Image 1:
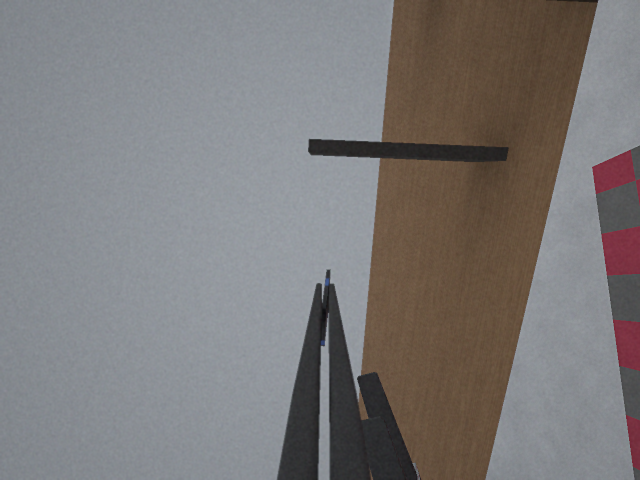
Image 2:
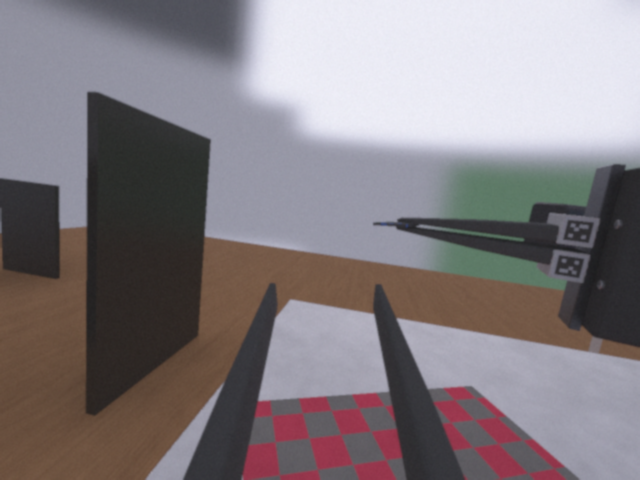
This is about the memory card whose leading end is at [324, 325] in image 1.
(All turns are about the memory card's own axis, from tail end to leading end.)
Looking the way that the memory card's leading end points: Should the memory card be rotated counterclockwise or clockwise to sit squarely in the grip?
counterclockwise
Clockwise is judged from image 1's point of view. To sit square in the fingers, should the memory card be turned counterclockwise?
yes
